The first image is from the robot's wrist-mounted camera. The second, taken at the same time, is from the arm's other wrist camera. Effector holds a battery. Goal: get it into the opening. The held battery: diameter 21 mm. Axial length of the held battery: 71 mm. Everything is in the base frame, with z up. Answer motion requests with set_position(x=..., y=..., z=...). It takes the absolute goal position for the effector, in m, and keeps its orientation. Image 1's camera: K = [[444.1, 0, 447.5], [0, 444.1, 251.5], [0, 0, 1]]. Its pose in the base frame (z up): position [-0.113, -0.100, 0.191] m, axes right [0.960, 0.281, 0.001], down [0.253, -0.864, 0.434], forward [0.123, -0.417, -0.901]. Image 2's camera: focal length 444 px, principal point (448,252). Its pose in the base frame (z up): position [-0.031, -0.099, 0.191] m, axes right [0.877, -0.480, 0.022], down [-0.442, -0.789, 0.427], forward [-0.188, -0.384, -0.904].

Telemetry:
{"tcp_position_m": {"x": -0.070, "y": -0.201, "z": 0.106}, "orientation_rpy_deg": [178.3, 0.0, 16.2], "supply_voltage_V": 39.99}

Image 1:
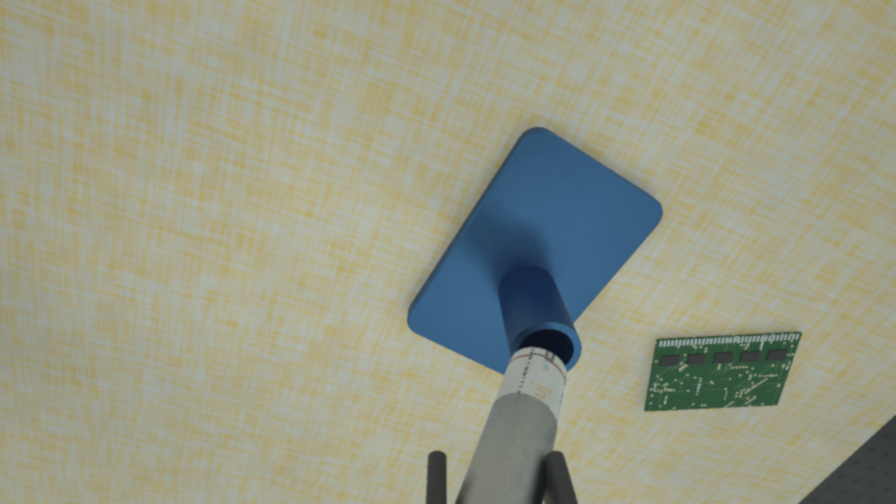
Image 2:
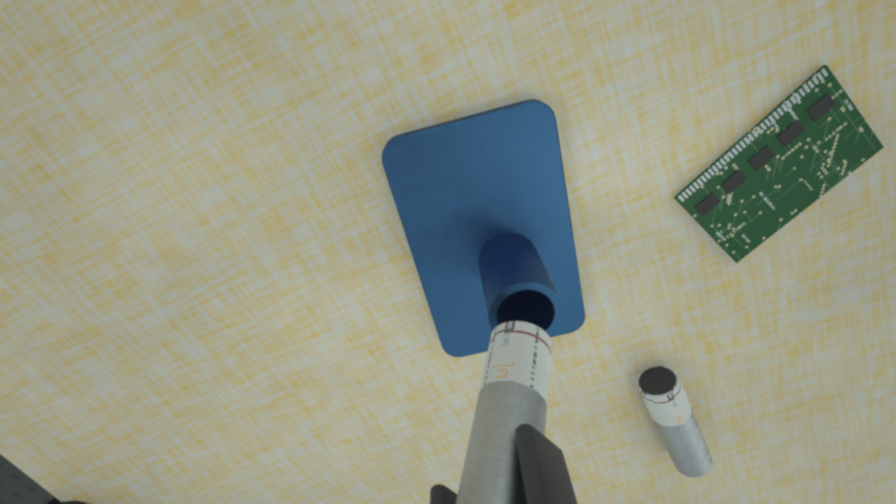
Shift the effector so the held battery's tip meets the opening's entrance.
set_position(x=-0.065, y=-0.199, z=0.096)
